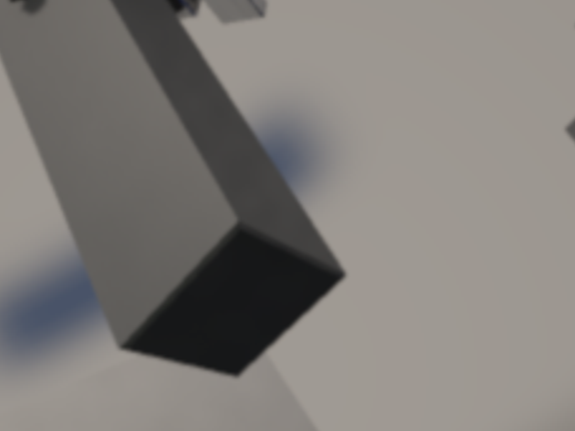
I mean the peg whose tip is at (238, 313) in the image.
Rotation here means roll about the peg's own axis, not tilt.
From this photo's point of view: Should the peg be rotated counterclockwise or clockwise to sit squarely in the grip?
clockwise
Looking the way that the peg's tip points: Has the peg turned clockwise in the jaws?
yes
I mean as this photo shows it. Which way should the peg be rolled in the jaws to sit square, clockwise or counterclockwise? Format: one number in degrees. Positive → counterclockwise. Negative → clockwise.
-10
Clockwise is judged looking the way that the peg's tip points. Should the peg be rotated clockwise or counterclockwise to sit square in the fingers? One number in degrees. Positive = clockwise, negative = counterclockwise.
-10
